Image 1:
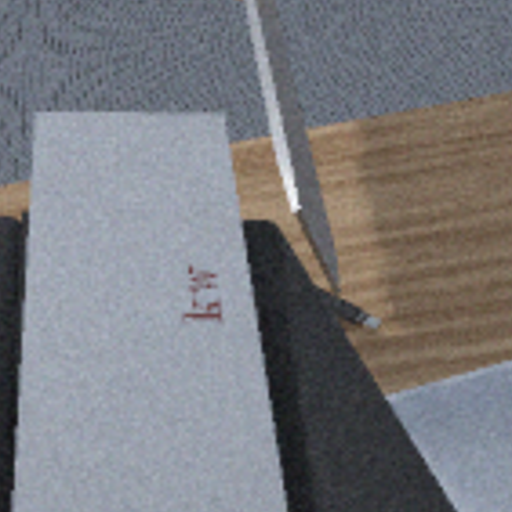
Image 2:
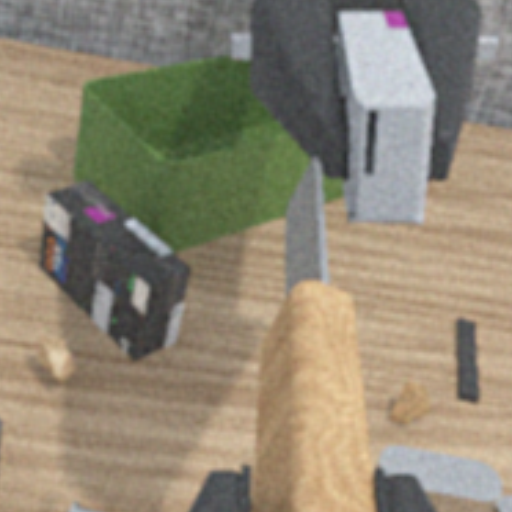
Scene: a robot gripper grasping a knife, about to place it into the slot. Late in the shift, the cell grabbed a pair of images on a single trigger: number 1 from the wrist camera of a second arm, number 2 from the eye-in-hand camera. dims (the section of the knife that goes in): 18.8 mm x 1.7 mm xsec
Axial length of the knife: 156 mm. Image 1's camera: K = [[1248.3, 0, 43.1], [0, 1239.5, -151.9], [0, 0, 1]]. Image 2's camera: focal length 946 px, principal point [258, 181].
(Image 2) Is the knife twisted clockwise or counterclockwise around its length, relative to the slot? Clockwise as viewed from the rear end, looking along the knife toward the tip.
clockwise
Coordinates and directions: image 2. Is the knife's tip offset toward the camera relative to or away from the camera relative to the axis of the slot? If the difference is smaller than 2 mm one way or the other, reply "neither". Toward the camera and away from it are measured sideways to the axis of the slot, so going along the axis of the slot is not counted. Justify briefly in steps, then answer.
Image 2: tip at [302, 179], slot at [370, 143]
Image 1: tip at [317, 253], slot at [173, 188]
Let g be the gap along the axis, d the offset away from image 2's camera, and s the offset to the right in image 2
s ≈ -20.2 mm
In image 2 it looks 6.4 mm out along the axis: 0.4 g + 0.91 d + 0.09 s = 6.4
In image 1 it looks -9.2 mm out along the axis: 0.66 g - 0.73 d + 0.18 s = -9.2
Solving: g = 1.0 mm, d = 8.6 mm
Answer: away
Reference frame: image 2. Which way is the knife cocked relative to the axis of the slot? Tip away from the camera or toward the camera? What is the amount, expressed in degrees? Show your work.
If it were straight, the knife would be seen about 25° from end-on
It's seen about 25° from end-on
Its rear end leans 25 - 25 = 0°
Answer: 0°
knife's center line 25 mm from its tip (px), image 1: [289, 127]
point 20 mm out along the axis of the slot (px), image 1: [164, 89]
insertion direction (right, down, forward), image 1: [-0.03, 0.44, -0.90]
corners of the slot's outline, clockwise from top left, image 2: [367, 109], [378, 109], [374, 176], [363, 175]
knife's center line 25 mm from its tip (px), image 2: [303, 220]
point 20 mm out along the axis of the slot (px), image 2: [376, 173]
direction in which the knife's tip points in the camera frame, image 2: [0.03, -0.42, 0.91]
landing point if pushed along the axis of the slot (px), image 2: [302, 178]
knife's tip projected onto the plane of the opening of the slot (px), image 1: [318, 258]
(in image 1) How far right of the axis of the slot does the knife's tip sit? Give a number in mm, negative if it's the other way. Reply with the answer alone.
+16.4
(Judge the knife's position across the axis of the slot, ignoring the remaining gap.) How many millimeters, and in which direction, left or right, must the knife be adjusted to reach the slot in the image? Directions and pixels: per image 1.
16.4 mm, left
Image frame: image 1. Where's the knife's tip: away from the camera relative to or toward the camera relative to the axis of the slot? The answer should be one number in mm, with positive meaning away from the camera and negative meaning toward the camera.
+14.5
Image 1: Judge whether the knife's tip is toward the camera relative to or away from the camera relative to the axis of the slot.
away
